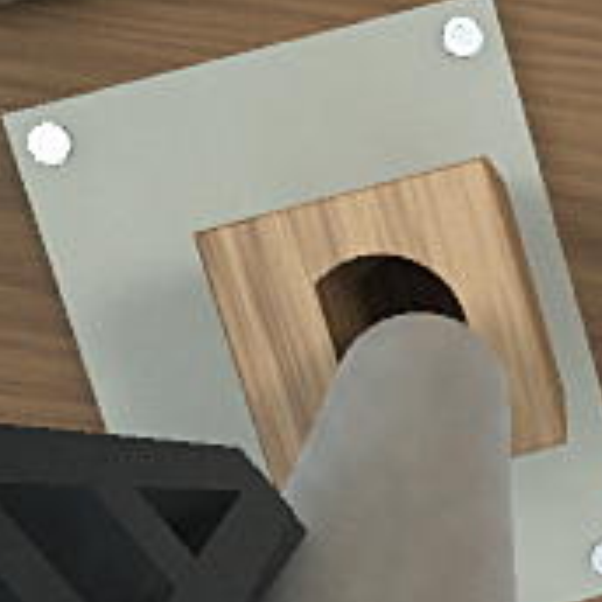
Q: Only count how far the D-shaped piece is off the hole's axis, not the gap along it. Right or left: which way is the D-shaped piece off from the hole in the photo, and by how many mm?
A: Right, 4.7 mm
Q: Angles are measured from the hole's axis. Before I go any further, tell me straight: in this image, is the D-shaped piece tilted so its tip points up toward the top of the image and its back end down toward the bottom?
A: Yes
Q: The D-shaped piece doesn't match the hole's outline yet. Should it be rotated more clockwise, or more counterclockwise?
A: It should be rotated more clockwise.
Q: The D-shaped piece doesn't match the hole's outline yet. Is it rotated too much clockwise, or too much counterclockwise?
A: It's rotated too much counterclockwise.
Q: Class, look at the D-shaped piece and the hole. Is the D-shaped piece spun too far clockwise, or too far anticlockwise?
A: anticlockwise
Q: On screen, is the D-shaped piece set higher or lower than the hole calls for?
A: lower
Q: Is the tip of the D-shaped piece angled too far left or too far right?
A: Too far left
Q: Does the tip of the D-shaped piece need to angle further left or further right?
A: Further right
